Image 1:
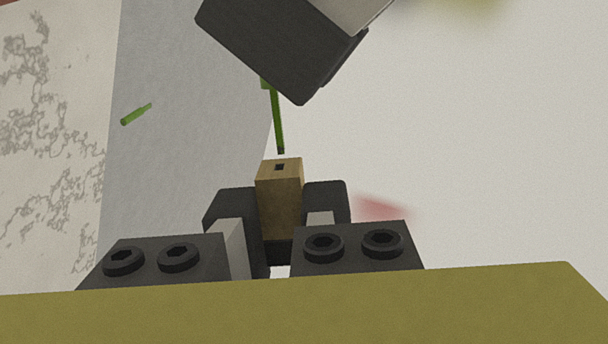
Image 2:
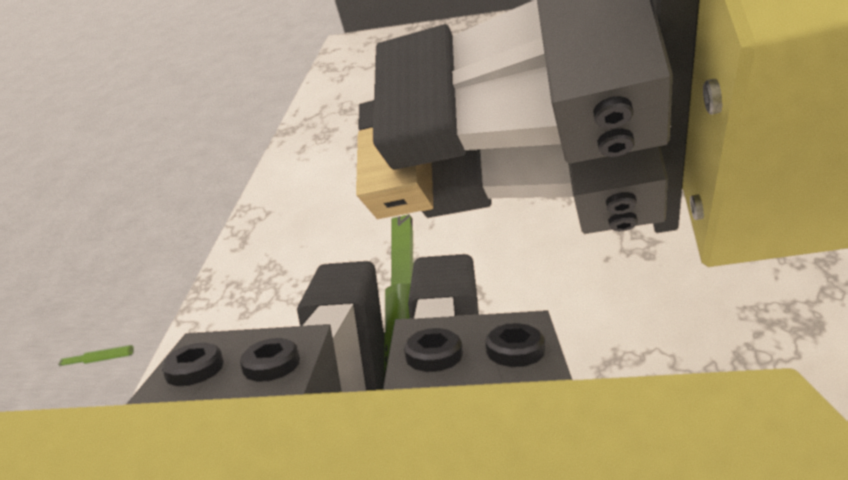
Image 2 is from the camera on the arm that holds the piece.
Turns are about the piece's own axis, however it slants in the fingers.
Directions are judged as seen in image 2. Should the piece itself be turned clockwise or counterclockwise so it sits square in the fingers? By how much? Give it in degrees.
17 degrees clockwise
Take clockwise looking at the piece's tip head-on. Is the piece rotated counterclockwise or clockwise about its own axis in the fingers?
Clockwise
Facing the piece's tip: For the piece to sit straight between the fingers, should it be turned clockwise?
No
